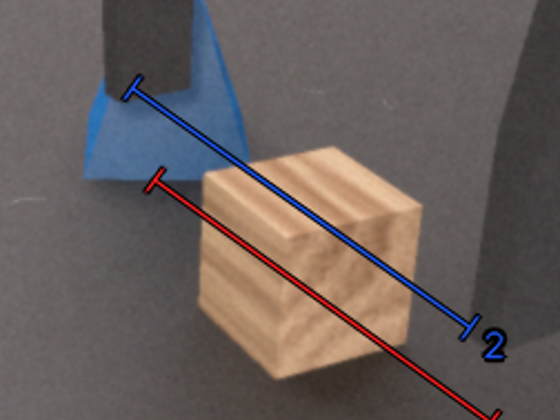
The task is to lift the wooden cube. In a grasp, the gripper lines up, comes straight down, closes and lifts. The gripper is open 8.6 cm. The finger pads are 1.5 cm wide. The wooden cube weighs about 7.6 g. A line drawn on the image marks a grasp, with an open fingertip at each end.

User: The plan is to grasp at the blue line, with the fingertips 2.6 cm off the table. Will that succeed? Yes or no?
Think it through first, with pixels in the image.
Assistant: Open fingertips: [132, 88] and [470, 327]
Way in: clear.
Between the pads: nothing. They close 0.3 cm short of it.
Answer: No
